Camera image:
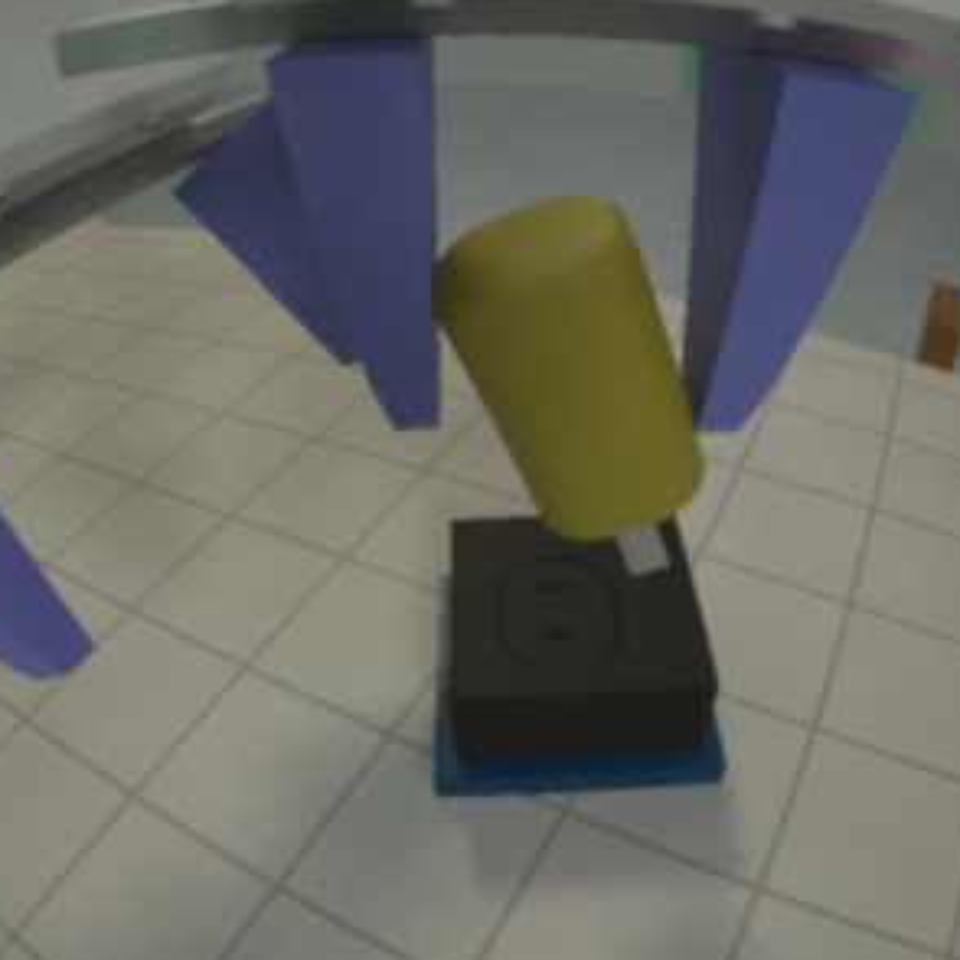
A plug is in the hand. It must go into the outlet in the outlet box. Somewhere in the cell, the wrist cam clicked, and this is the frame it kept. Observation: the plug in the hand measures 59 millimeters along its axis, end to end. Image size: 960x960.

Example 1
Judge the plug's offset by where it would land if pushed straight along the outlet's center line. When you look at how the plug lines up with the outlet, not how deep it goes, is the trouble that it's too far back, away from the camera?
No
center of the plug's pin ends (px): [644, 540]
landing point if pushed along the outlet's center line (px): [633, 629]
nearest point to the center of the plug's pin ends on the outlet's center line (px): [559, 520]
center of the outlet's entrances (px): [557, 609]
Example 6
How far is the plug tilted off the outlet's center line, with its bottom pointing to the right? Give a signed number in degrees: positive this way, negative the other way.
18
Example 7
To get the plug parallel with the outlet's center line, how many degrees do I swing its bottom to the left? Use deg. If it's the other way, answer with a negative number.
18
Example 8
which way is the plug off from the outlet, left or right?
right
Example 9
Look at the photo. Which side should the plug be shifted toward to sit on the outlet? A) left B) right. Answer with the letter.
A
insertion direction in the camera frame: [0.07, 0.70, 0.71]
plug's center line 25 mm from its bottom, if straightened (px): [656, 416]
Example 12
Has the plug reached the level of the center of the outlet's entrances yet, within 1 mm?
no
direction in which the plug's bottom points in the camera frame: [0.40, 0.58, 0.71]
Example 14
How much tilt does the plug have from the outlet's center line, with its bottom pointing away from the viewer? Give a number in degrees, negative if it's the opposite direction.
8
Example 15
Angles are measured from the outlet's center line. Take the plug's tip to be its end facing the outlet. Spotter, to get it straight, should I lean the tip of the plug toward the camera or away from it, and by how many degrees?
Toward the camera, 8°
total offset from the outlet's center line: 15.3 mm
